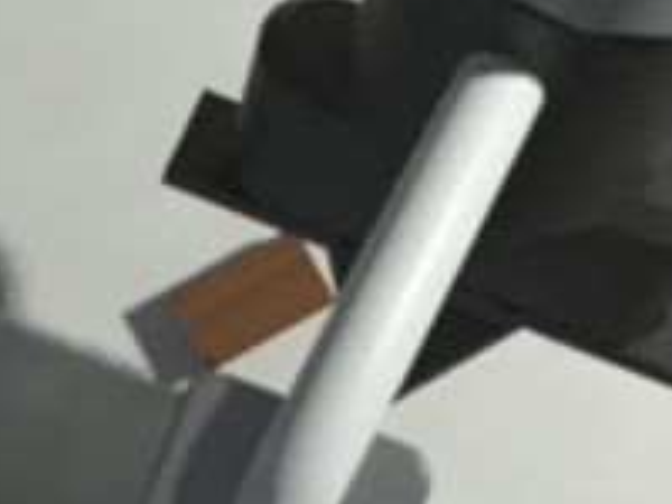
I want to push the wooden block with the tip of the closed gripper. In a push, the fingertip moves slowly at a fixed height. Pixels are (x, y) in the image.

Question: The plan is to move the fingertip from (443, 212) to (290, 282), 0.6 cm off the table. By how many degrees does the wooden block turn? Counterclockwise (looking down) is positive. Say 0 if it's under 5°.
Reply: 0
